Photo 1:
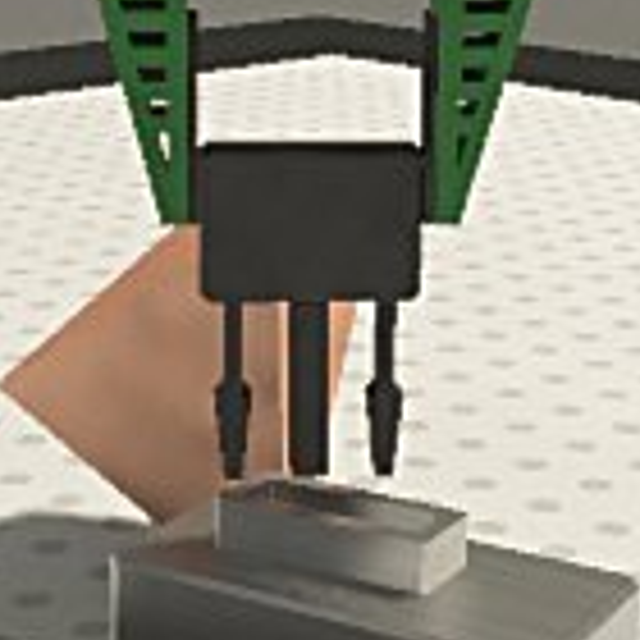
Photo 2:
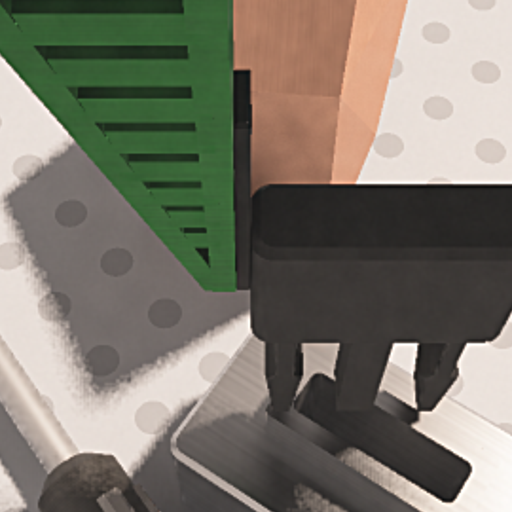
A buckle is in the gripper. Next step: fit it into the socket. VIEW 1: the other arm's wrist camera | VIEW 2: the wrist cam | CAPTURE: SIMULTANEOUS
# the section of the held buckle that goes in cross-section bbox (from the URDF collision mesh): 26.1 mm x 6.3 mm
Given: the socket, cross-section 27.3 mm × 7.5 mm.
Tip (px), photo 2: [352, 391]

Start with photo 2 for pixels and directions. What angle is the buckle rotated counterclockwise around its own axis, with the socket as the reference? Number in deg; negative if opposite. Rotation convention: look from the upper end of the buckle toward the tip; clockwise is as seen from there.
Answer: 34

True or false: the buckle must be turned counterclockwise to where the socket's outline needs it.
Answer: False

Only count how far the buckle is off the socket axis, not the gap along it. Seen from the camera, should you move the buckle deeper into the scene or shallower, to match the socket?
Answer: Shallower
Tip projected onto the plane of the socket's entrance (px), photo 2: [350, 398]
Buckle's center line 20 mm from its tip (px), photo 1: [309, 332]
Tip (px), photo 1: [307, 470]
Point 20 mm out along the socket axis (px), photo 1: [343, 364]

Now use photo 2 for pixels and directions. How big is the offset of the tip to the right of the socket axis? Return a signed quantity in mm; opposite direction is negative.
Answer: -6.0
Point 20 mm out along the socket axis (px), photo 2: [402, 382]
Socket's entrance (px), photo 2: [381, 436]
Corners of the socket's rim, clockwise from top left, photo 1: [242, 493], [270, 477], [442, 515], [417, 533]
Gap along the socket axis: 2.7 mm
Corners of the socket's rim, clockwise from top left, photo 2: [316, 369], [476, 465], [451, 507], [289, 407]
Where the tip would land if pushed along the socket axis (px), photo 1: [307, 489]

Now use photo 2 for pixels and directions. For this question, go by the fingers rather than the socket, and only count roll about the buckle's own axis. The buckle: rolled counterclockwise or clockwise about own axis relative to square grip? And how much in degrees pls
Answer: 0°
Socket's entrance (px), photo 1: [341, 504]

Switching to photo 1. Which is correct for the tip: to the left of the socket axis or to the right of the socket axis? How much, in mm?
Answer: 4.7 mm left
